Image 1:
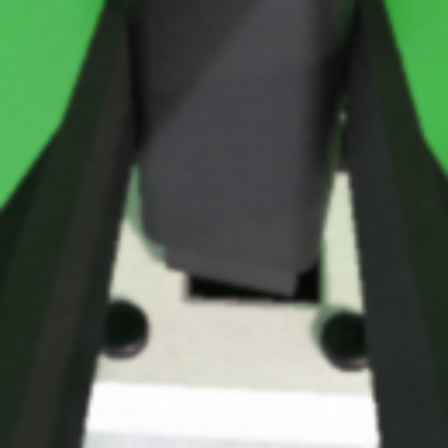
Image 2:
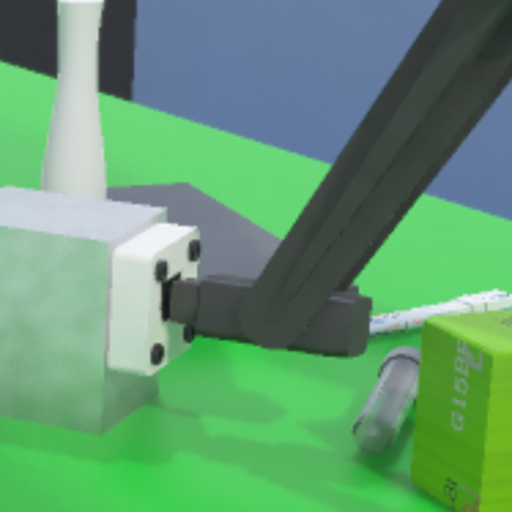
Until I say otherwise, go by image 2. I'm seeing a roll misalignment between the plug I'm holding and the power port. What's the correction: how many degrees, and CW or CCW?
11° CCW
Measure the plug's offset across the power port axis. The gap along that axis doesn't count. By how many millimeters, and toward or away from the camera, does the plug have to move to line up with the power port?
1.8 mm toward the camera.
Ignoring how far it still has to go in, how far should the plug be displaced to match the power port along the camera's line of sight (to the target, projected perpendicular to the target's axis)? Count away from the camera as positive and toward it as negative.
-1.8 mm
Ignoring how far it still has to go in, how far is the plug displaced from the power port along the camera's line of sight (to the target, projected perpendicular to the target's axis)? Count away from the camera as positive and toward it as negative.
+1.8 mm
